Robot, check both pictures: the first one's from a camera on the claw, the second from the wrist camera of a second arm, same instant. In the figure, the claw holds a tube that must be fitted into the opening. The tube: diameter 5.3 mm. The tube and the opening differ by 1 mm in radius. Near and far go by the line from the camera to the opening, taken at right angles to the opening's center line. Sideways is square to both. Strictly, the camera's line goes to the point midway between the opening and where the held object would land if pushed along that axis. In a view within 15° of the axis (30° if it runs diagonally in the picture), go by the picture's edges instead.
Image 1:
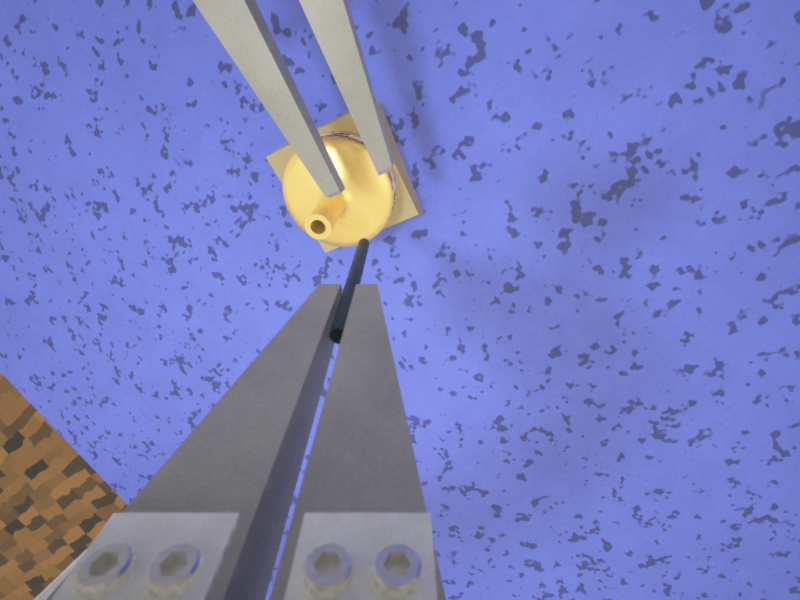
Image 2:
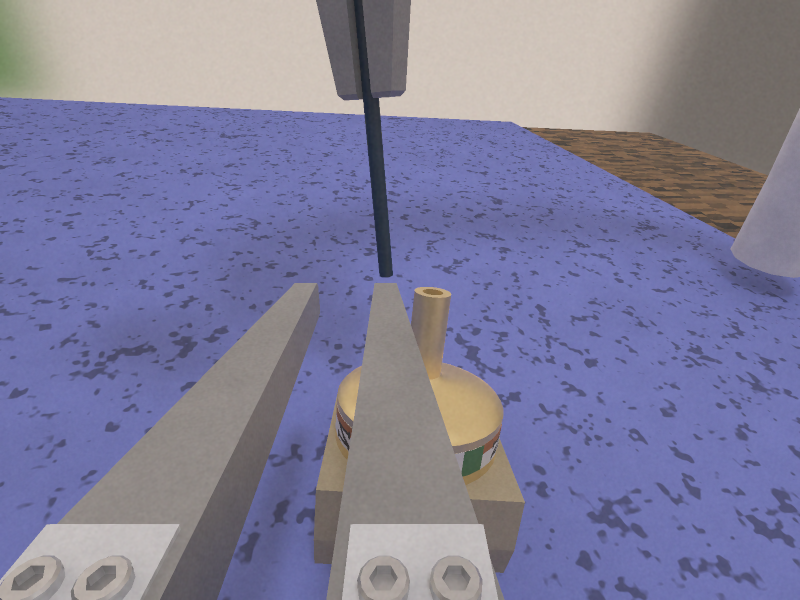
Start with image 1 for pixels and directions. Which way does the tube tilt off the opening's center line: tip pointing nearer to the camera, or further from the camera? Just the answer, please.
Further

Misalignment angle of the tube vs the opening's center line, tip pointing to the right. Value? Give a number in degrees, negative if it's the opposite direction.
0
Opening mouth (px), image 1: (318, 227)
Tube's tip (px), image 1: (363, 243)
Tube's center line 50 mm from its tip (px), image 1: (353, 282)
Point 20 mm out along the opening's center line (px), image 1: (306, 246)
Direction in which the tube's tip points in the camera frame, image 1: [0.00, -0.41, 0.91]
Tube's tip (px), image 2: (386, 275)
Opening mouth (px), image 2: (432, 292)
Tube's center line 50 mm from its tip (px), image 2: (374, 136)
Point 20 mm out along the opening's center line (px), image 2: (439, 235)
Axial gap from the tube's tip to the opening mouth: 0.6 mm
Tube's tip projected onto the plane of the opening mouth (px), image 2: (386, 276)
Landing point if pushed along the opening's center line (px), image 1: (364, 242)
